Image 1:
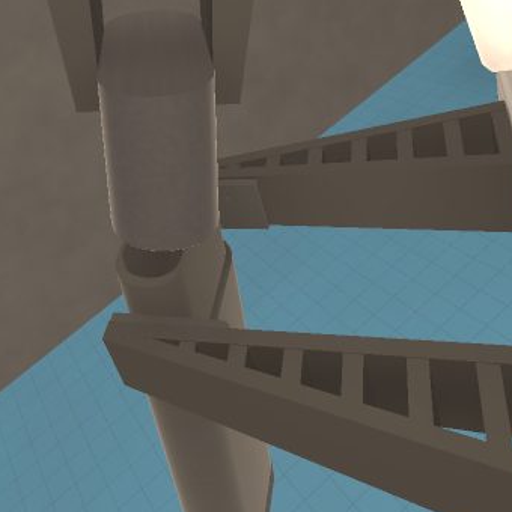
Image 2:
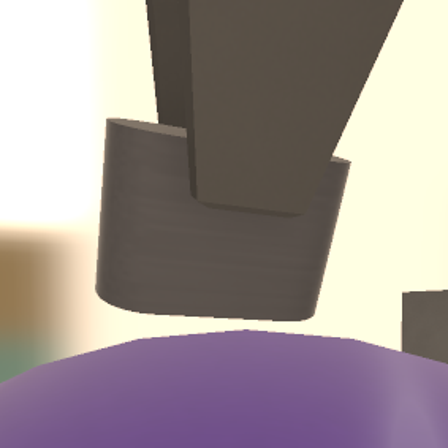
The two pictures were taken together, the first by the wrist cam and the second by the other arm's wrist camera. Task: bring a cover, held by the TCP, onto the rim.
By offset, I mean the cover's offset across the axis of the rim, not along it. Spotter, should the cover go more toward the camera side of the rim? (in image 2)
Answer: No
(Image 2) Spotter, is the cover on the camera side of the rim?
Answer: Yes
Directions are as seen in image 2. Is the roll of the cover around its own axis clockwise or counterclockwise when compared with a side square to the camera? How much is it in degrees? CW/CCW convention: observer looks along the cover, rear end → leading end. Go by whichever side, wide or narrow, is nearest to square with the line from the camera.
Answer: Counterclockwise, 17 degrees
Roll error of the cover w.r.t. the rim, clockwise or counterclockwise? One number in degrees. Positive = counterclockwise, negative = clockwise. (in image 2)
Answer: 19
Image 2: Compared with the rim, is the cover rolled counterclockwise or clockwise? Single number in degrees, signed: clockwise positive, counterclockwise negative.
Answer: -19
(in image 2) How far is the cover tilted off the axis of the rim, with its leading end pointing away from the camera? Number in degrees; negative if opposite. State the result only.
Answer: 5
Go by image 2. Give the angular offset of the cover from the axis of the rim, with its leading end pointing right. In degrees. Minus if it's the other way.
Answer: -10
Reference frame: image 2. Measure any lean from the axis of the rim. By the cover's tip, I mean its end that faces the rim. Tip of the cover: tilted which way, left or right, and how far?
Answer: 10° to the left
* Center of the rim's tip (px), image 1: [165, 216]
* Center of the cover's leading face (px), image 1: [162, 181]
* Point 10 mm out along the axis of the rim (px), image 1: [157, 181]
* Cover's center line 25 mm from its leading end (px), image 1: [154, 60]
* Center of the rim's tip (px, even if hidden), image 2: [245, 374]
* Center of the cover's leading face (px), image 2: [209, 299]
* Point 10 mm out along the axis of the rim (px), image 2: [245, 326]
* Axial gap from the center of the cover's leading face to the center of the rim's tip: 1.62 cm
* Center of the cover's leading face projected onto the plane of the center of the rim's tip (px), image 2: [211, 381]
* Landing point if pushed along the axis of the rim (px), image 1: [176, 242]
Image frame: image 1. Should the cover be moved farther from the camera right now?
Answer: Yes
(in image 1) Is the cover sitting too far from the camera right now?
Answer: No
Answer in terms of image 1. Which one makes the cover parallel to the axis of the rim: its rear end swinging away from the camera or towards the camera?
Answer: Towards
